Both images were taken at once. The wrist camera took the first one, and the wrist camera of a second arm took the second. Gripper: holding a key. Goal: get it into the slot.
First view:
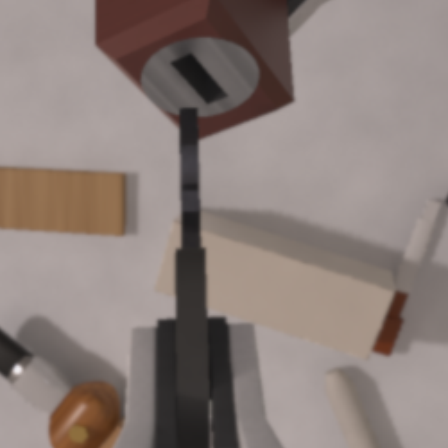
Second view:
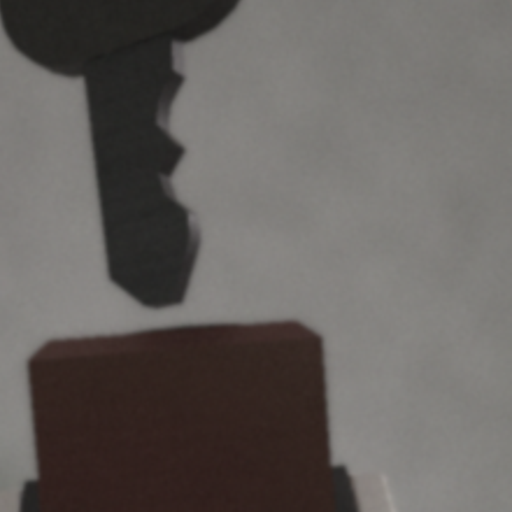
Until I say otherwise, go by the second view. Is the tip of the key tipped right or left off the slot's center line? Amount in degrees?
2 degrees right

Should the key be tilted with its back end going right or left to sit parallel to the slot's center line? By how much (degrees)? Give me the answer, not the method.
2 degrees right

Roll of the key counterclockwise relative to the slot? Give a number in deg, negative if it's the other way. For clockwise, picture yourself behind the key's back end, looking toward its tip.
-29

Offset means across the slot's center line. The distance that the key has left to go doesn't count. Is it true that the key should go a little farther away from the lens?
No

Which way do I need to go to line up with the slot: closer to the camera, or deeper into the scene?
Closer to the camera.

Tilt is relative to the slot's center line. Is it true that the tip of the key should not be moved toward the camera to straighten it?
Yes

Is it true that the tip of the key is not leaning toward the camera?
No
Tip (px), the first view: [188, 113]
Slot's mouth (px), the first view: [199, 79]
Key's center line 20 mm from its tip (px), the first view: [191, 258]
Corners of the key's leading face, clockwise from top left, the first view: [179, 108], [197, 107], [198, 119], [179, 120]
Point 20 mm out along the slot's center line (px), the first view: [205, 220]
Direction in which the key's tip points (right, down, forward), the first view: [-0.01, -0.97, 0.25]
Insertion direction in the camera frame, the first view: [-0.02, -0.95, 0.30]
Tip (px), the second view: [163, 305]
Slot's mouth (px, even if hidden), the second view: [183, 338]
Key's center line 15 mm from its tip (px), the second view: [142, 130]
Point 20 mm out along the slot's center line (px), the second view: [163, 95]
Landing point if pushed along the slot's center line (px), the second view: [166, 343]
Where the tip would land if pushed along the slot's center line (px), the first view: [188, 92]
